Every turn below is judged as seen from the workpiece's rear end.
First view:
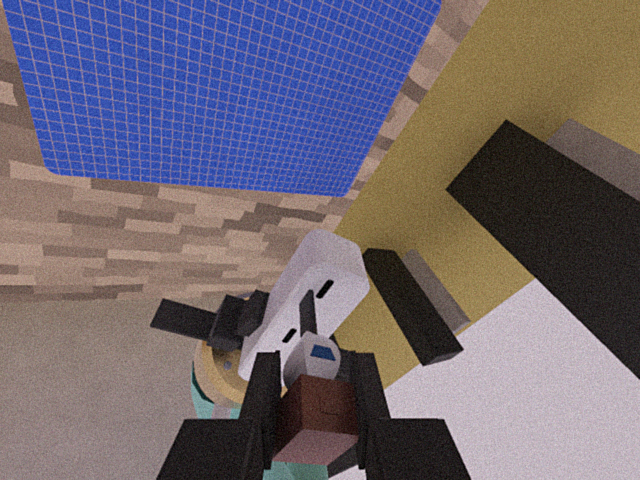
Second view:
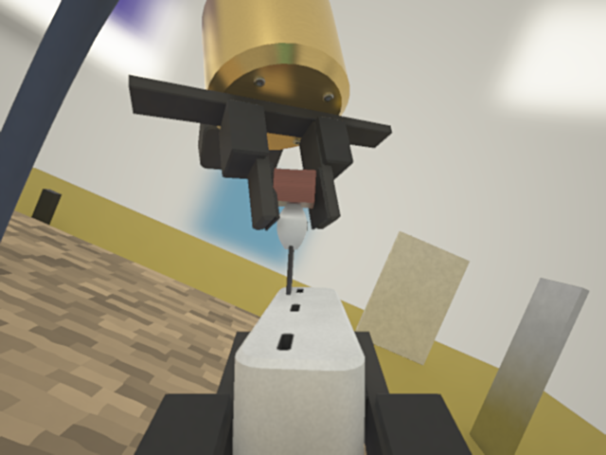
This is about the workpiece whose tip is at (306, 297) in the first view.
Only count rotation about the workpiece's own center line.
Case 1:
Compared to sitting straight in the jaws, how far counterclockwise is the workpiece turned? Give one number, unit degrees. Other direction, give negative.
-26

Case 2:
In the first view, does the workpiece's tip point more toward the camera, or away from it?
away
